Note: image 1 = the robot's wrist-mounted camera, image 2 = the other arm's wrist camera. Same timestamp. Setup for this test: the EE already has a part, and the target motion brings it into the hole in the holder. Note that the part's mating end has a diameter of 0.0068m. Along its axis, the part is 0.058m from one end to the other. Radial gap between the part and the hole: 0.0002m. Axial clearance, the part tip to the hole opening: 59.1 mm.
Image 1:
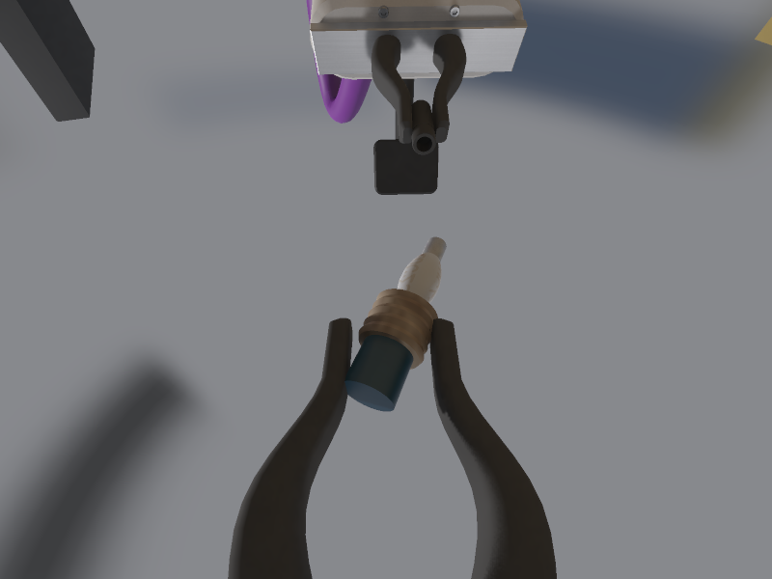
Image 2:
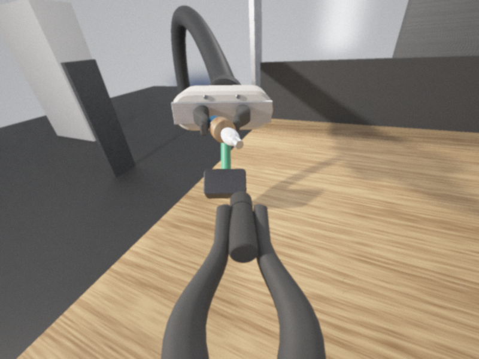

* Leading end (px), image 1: (437,244)
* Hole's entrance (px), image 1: (424,144)
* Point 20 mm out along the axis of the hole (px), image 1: (427,170)
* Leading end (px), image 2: (239,145)
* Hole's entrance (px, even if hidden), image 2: (240,199)
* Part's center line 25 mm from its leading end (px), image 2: (227,134)
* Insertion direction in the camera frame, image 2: [0.03, 0.54, -0.84]
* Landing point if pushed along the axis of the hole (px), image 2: (243,194)
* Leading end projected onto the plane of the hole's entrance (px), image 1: (426,150)
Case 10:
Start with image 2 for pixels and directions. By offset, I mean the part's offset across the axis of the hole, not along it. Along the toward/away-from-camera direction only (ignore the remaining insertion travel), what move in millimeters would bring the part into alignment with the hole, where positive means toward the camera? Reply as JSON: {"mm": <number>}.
{"mm": -3}
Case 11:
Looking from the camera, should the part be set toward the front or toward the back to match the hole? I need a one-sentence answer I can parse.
It should be set toward the back.
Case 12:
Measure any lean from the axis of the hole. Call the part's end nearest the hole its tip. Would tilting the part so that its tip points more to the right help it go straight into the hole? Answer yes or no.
no
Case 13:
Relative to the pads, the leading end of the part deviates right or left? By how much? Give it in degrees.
22° right
